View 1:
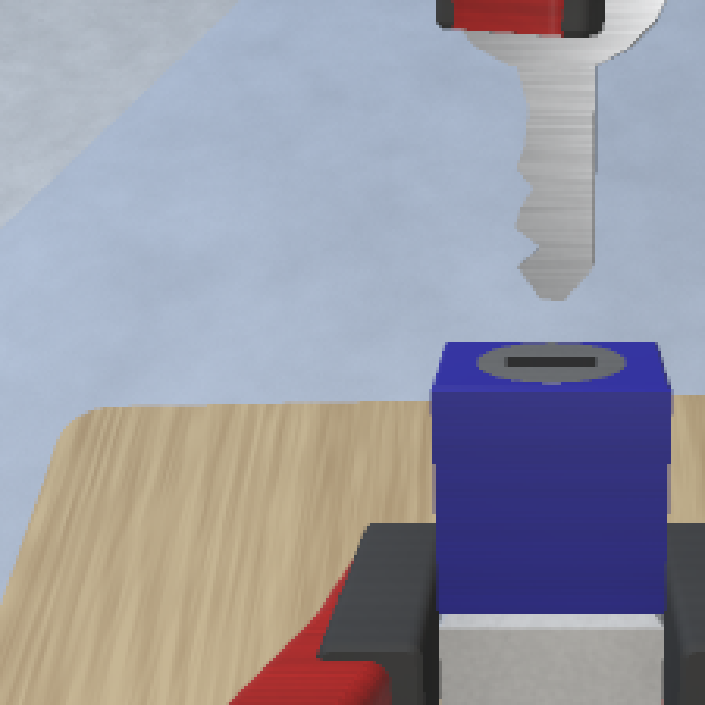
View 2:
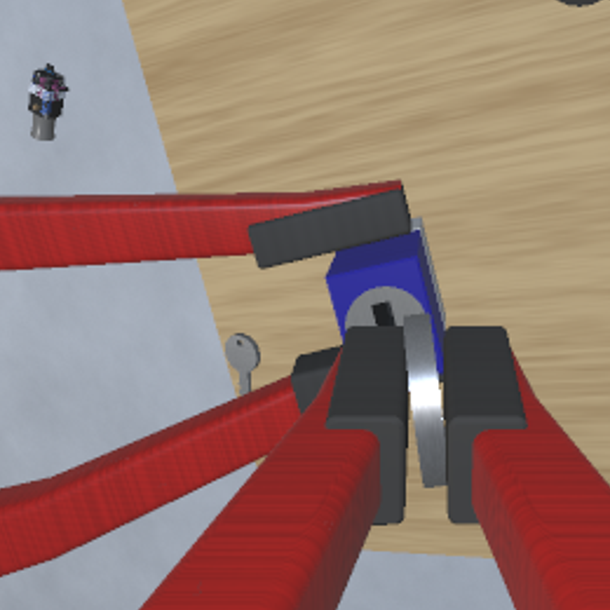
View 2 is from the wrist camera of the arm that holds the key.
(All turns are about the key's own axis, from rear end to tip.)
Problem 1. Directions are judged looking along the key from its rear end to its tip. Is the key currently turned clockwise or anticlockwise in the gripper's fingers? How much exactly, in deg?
anticlockwise, 7.0°
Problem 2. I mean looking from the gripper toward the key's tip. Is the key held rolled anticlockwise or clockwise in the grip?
anticlockwise
